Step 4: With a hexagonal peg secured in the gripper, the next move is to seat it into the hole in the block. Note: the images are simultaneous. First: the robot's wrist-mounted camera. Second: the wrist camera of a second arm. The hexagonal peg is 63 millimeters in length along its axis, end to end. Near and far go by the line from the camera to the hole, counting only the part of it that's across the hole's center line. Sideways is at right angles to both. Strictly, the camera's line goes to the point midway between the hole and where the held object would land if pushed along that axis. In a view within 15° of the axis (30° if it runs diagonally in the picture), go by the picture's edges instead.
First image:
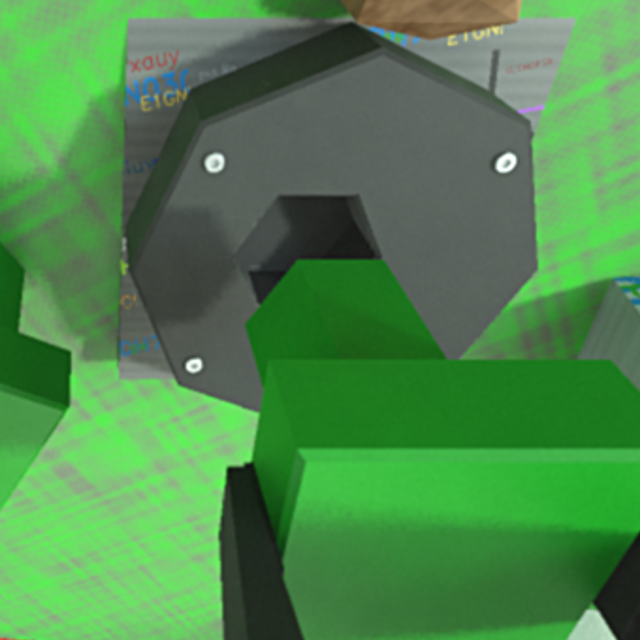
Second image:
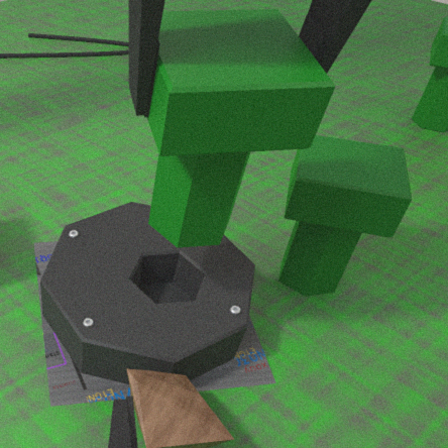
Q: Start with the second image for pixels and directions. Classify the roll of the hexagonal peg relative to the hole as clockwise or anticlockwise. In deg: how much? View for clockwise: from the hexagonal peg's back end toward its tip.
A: 0 degrees
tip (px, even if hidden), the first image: (325, 322)
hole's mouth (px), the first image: (305, 257)
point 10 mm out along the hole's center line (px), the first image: (315, 279)
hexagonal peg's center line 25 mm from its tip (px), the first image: (360, 401)
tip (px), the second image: (189, 222)
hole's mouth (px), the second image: (168, 276)
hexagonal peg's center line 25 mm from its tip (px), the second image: (202, 164)
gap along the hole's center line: 30 mm
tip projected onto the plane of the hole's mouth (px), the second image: (176, 278)
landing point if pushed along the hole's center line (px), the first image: (293, 250)

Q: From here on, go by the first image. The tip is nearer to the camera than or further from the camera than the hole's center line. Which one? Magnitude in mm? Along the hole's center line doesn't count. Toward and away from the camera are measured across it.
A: nearer, 3 mm

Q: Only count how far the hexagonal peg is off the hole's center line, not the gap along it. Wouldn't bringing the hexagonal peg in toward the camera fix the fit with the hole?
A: No

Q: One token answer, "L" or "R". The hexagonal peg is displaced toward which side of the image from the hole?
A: L
